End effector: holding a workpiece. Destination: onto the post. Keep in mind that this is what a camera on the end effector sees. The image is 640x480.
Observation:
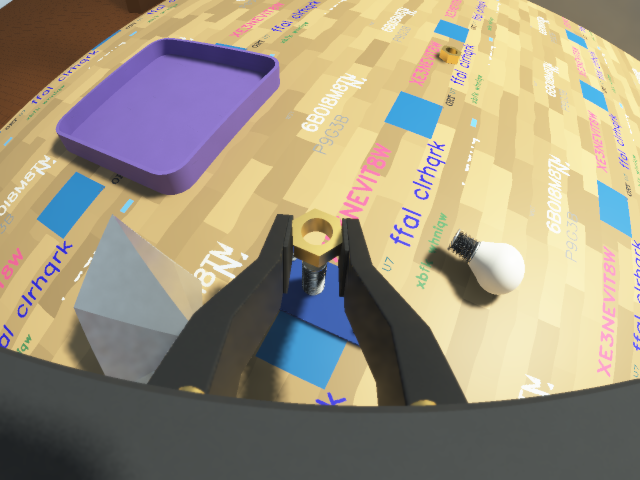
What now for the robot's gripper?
It's lined up and straight, so guide it straight on.
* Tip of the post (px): (314, 259)
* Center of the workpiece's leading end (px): (316, 244)
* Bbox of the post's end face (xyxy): [301, 248, 327, 271]
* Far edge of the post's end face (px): (315, 248)
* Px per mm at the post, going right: 2.7
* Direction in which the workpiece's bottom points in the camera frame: [-0.03, 0.50, 0.86]
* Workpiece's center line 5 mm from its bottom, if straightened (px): (316, 236)
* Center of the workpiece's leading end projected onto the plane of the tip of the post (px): (315, 259)
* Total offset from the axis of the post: 0 mm
